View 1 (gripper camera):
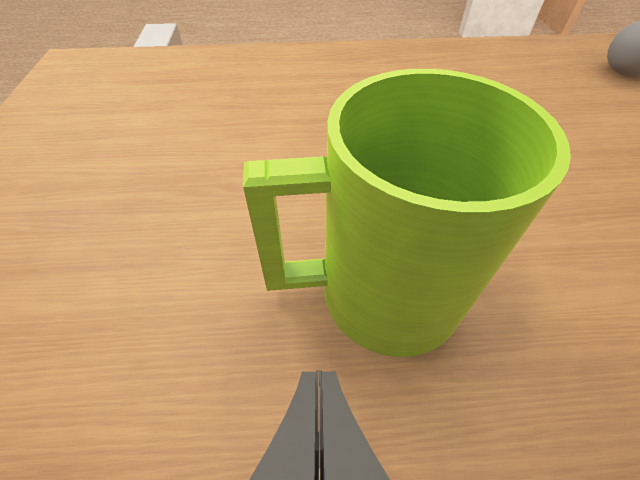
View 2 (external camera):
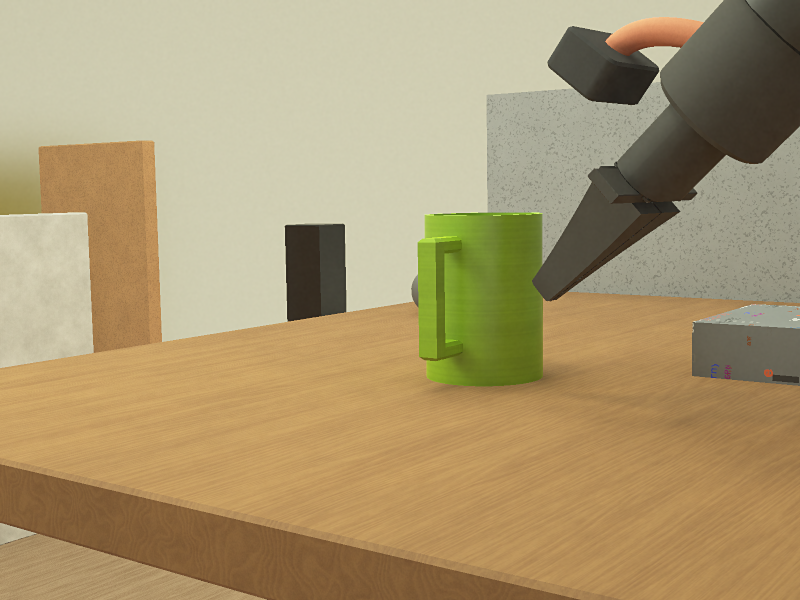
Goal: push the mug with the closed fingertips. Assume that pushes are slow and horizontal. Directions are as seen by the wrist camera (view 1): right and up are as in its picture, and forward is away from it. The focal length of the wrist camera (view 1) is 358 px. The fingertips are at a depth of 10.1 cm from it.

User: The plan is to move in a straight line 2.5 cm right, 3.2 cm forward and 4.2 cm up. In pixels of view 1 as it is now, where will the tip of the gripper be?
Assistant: [385, 244]

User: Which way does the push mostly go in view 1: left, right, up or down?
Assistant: up

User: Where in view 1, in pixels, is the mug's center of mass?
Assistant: [393, 239]

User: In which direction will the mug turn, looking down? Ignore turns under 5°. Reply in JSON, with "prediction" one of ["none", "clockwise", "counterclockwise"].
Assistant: {"prediction": "none"}

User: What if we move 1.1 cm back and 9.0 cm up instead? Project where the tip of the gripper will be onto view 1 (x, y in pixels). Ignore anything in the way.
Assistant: [318, 51]

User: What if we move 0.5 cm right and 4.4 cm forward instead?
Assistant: [330, 346]

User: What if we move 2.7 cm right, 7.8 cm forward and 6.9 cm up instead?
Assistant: [372, 188]

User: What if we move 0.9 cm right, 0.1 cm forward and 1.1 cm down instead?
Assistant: [351, 429]

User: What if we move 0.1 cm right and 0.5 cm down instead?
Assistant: [321, 411]

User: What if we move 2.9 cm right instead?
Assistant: [420, 393]

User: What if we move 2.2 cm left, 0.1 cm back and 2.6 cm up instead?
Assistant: [239, 299]
